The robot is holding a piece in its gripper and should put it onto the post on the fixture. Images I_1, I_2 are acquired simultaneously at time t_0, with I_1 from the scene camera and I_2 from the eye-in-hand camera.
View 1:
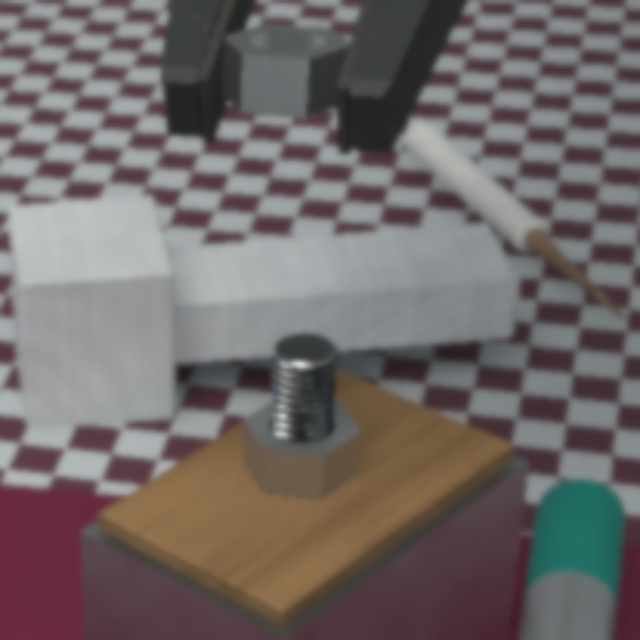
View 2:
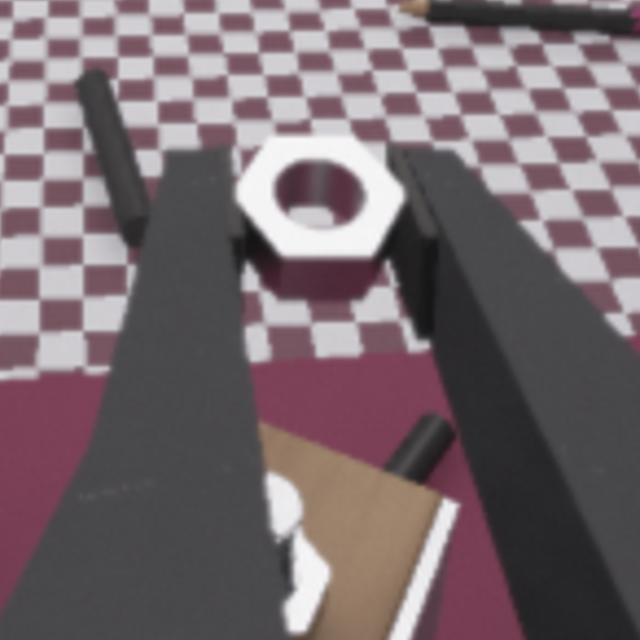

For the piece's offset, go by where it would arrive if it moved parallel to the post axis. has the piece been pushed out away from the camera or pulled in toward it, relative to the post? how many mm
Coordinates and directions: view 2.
pushed out away from the camera, 3 mm
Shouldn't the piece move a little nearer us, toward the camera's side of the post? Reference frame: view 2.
Yes
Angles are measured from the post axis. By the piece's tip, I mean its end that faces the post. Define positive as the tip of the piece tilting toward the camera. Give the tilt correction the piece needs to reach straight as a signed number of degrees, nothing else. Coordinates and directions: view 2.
7.5
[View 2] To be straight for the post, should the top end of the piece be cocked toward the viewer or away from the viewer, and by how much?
Away from the viewer, 7.5°
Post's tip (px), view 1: (305, 348)
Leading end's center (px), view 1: (284, 100)
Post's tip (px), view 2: (263, 504)
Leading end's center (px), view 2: (313, 243)
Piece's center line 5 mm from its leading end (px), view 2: (316, 214)
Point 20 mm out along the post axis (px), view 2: (269, 393)
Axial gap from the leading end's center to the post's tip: 42 mm
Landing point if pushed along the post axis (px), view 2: (295, 490)
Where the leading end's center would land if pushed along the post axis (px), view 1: (275, 351)
